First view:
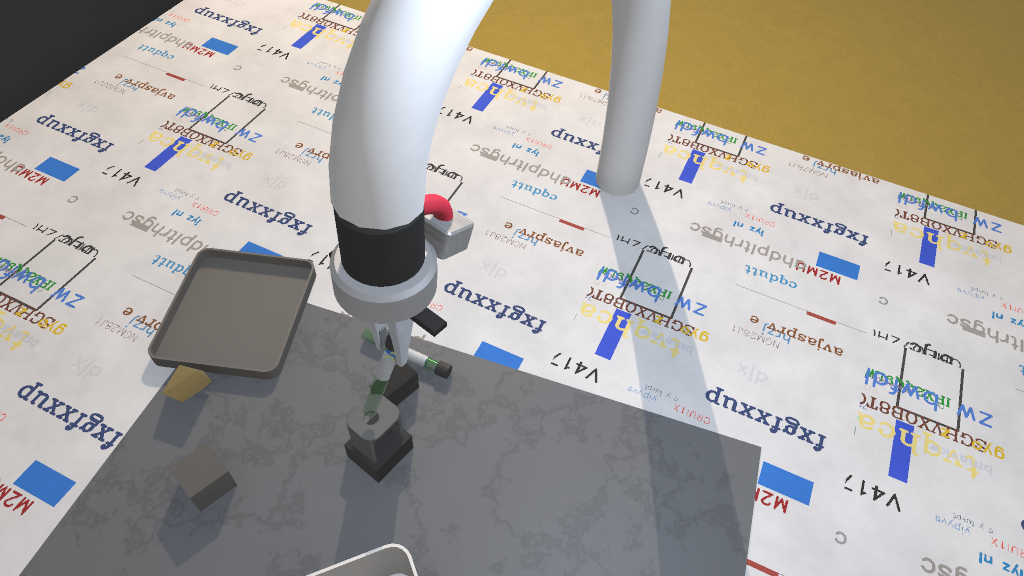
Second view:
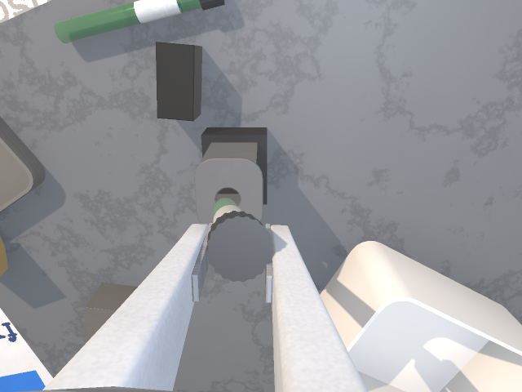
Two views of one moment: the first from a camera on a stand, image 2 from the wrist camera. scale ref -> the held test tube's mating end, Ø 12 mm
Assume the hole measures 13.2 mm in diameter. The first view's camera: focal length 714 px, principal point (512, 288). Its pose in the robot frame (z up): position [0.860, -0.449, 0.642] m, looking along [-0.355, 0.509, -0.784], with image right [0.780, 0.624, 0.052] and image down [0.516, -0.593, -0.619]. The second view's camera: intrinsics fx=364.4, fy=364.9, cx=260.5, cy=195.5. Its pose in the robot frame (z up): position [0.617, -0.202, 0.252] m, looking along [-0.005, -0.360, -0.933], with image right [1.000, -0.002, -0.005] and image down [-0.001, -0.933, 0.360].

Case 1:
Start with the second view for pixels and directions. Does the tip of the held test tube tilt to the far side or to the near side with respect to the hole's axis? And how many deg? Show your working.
If it were straight, the held test tube would be seen about 24° from end-on
It's seen about 5° from end-on
Its rear end leans 24 - 5 = 19° to the near side, so its tip points to the far side
=> Far side, 19°
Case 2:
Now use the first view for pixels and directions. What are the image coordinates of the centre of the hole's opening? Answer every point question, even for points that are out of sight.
(371, 417)
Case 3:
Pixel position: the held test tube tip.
(369, 411)
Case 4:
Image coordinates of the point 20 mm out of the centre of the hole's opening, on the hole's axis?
(368, 406)
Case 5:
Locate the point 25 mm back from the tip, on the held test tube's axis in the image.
(375, 394)
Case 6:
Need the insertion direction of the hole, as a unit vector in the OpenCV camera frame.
[-0.05, 0.62, 0.78]
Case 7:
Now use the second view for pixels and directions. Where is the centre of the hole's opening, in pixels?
(228, 200)
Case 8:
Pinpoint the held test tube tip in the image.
(225, 209)
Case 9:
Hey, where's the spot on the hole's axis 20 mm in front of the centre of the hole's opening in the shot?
(224, 215)
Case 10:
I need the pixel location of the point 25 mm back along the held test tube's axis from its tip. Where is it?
(227, 214)
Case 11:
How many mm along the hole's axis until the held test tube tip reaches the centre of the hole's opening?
11.6 mm
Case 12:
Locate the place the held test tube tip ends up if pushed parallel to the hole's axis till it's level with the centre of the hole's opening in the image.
(227, 200)
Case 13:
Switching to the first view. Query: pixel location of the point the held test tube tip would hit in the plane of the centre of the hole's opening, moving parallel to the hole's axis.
(370, 417)
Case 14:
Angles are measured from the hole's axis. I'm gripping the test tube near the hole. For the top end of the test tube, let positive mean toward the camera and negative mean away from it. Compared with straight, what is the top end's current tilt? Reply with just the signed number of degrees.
-4
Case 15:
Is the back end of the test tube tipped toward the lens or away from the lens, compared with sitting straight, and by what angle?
Away from the lens, 4°
